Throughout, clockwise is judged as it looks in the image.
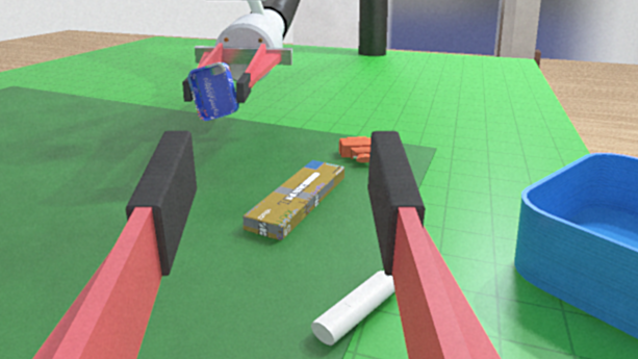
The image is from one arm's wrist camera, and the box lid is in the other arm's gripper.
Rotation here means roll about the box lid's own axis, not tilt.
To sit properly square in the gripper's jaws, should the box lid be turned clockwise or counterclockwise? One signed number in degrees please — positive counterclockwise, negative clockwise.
-17.2
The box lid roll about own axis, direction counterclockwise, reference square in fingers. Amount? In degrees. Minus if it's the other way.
17.2
